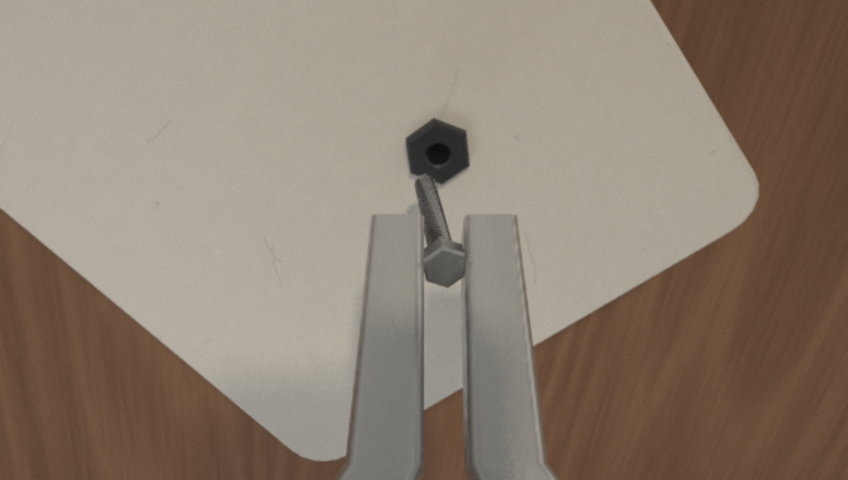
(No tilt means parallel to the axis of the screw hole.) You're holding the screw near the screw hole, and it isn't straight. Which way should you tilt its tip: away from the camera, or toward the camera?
toward

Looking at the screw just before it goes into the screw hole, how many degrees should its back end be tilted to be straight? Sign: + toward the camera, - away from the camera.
-4°

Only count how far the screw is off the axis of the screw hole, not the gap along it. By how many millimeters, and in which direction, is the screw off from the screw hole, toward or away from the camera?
0.7 mm away from the camera

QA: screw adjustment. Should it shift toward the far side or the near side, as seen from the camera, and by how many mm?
Near side, 0.7 mm

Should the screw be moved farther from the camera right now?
No

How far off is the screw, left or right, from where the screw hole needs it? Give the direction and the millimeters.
2.2 mm left

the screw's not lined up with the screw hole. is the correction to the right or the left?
to the right

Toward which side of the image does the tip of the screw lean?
Left
